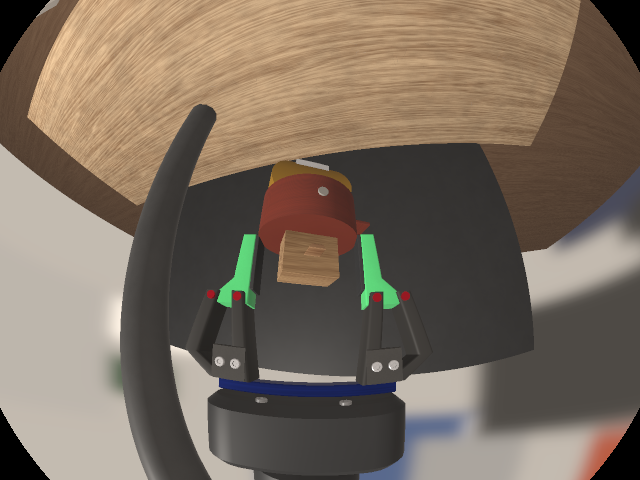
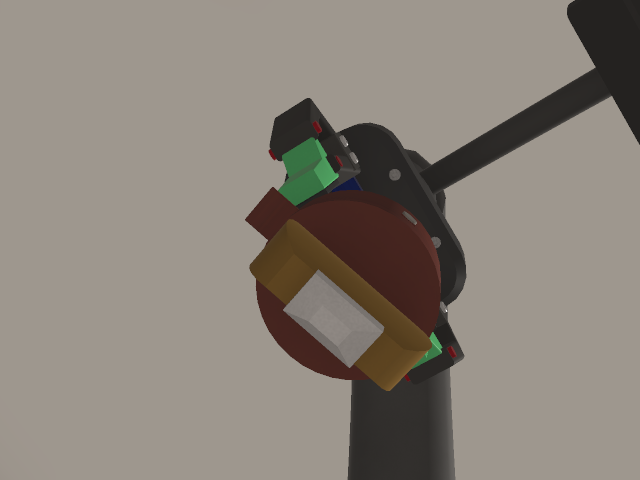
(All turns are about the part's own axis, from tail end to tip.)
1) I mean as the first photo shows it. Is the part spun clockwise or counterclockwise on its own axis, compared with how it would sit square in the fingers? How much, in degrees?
clockwise, 18.1°
